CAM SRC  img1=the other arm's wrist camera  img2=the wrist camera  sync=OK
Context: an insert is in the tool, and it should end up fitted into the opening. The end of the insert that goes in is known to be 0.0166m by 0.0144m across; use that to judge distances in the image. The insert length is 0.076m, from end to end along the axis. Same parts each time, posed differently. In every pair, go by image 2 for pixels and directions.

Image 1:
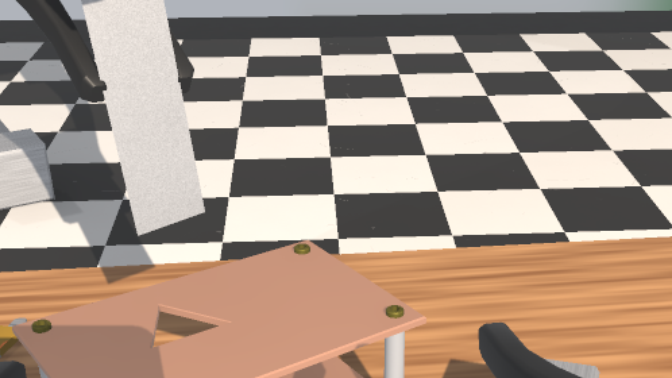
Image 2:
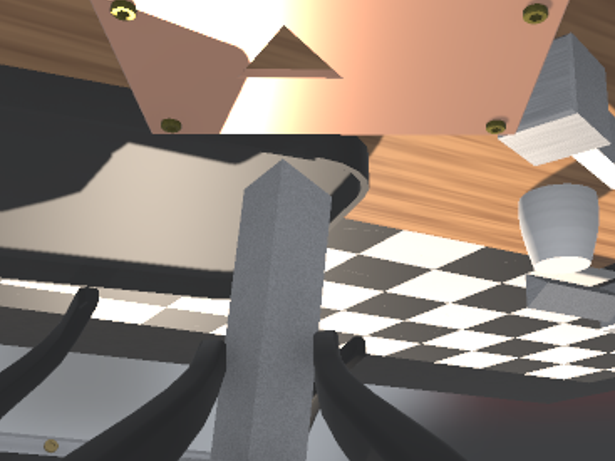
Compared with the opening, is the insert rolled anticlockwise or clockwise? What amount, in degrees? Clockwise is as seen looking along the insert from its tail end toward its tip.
0 degrees

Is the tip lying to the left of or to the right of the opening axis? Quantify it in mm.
left, 0.1 mm

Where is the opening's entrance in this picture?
(288, 61)

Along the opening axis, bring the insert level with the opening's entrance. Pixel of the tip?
(288, 52)

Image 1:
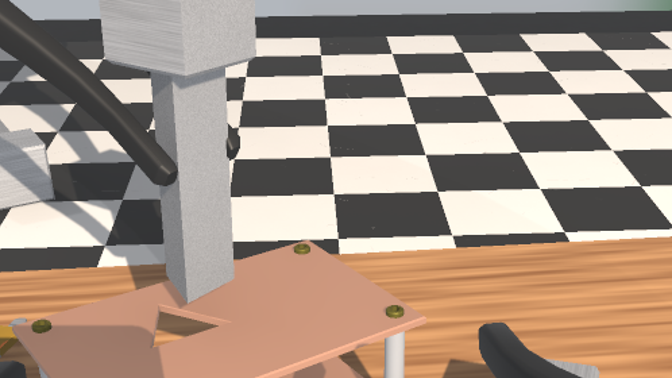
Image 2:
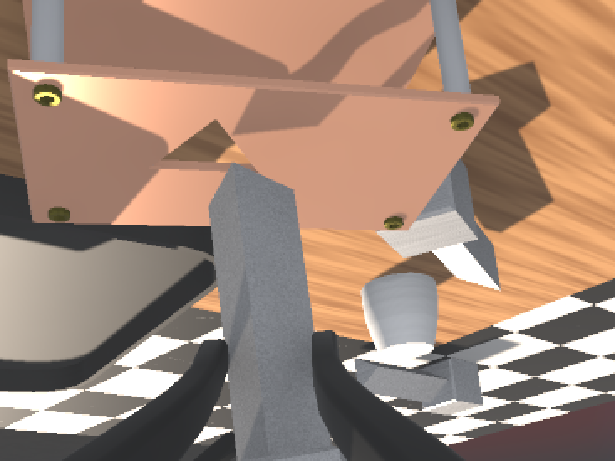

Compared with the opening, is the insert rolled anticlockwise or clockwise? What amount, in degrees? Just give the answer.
anticlockwise, 22 degrees

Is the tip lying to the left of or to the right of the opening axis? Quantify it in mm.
right, 6.4 mm

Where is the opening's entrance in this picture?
(208, 154)

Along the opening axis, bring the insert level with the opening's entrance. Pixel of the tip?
(242, 150)

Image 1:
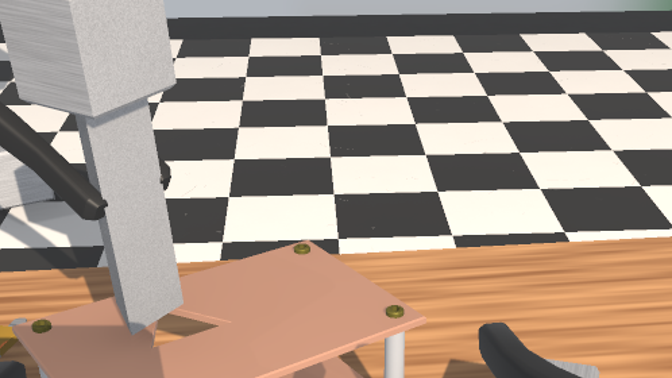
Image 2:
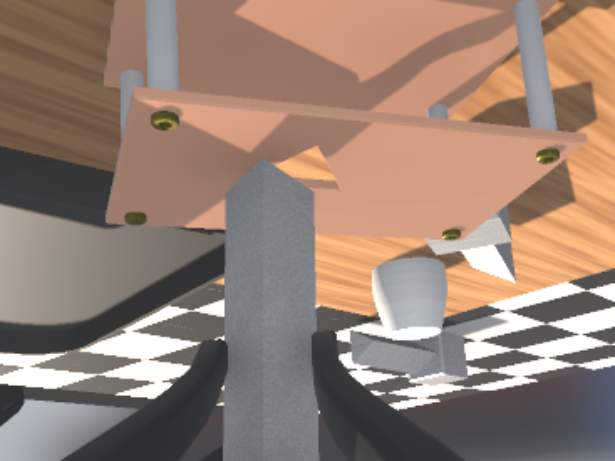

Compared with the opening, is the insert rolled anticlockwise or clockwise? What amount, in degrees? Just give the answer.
anticlockwise, 19 degrees

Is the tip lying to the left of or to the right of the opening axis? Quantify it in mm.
left, 5.9 mm

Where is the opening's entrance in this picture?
(299, 173)

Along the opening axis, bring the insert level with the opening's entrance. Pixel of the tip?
(266, 163)
